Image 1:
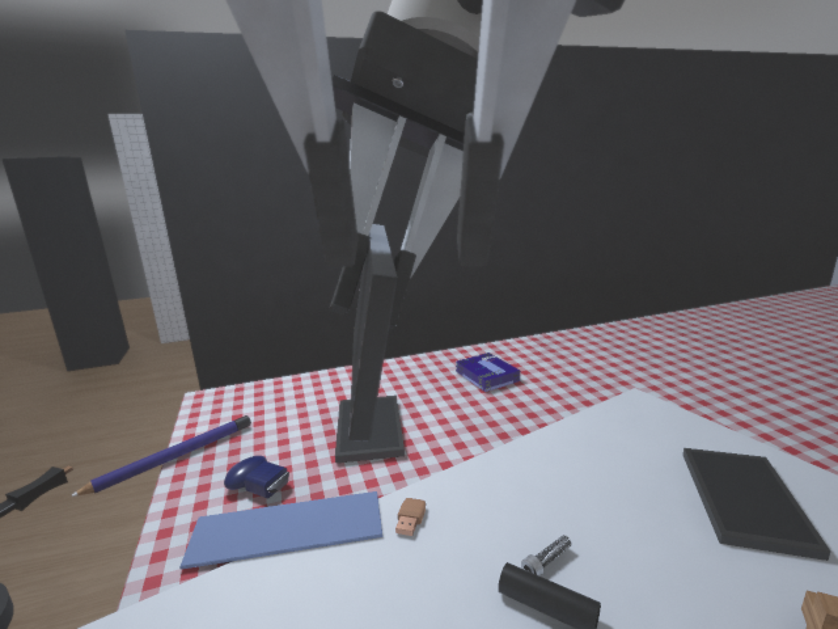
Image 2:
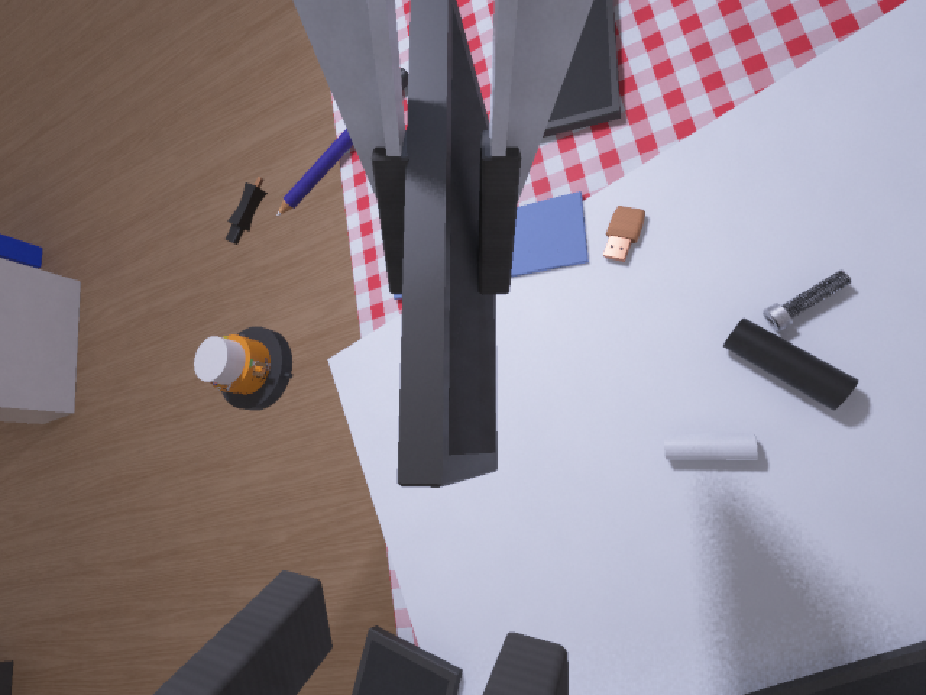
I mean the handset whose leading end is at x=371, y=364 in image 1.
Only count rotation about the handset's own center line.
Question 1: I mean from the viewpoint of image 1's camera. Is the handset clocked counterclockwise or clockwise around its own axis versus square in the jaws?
counterclockwise

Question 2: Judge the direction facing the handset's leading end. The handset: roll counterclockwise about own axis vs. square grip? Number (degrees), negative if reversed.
+12

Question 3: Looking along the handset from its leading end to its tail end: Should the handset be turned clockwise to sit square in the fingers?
yes

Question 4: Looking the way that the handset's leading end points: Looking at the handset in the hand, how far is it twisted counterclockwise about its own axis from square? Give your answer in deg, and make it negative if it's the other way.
-12
